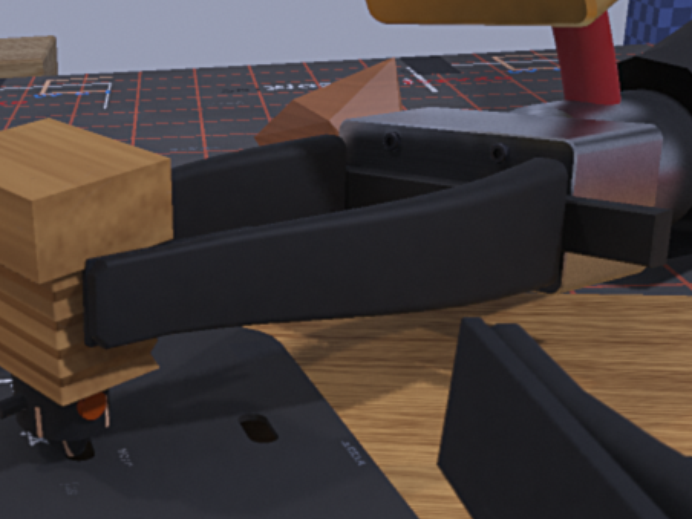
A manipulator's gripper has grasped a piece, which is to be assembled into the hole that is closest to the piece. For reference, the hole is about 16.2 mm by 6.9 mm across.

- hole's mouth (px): [77, 445]
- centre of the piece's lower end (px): [65, 445]
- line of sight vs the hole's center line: 64 degrees
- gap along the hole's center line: 1 mm
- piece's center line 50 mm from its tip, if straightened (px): [52, 233]
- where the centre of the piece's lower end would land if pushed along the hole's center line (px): [65, 447]
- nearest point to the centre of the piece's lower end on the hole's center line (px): [77, 443]
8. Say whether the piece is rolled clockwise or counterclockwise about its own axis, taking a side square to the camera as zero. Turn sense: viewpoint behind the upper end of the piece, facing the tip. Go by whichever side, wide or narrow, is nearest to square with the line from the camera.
counterclockwise
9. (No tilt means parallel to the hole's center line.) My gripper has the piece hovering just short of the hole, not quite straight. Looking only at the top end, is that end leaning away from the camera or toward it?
Toward the camera.
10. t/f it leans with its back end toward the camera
true
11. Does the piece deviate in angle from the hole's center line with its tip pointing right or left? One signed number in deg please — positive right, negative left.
1
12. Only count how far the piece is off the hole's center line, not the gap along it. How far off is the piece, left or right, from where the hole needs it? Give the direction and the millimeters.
3 mm left
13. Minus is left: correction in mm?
3 mm
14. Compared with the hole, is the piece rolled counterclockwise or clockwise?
counterclockwise
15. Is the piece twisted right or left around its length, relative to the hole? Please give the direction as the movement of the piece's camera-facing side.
right
